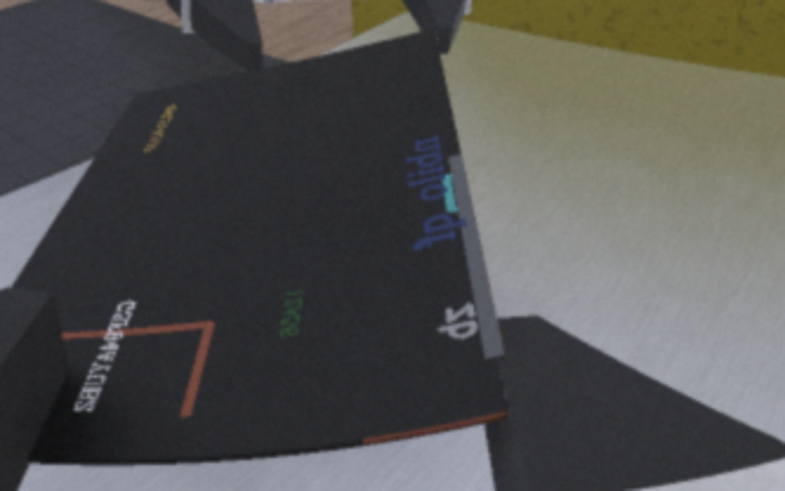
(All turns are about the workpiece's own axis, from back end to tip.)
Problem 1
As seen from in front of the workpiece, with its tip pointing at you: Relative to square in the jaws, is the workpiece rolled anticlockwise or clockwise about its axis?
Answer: clockwise
